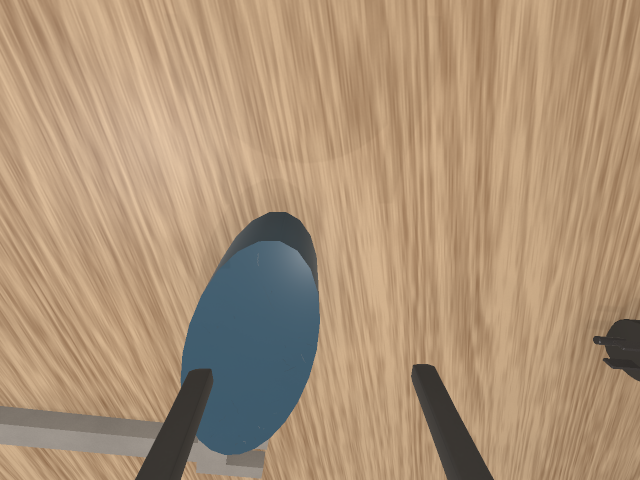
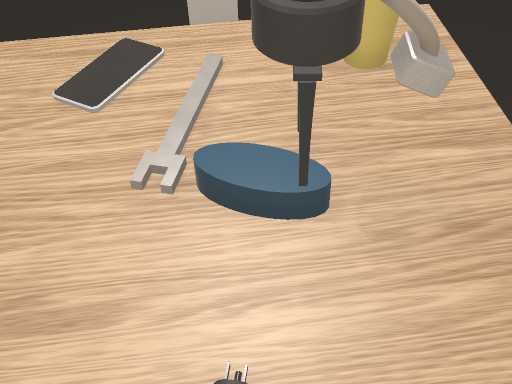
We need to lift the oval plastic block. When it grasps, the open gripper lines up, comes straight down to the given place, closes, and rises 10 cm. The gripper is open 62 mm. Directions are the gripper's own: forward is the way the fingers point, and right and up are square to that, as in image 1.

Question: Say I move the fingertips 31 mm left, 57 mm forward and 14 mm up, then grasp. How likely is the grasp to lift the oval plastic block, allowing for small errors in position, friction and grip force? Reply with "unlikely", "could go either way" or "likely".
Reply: could go either way

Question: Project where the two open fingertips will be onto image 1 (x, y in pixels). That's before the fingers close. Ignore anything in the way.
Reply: (172, 253) and (310, 252)
